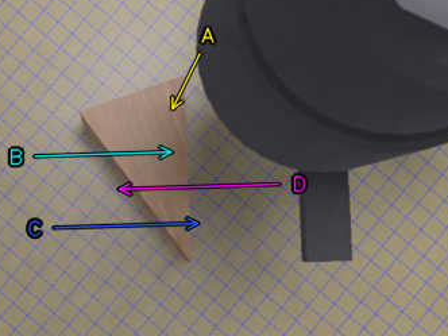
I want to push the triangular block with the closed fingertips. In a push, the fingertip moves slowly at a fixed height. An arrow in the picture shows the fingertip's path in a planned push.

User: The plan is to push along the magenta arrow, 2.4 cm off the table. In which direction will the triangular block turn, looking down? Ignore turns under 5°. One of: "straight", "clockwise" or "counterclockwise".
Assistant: clockwise
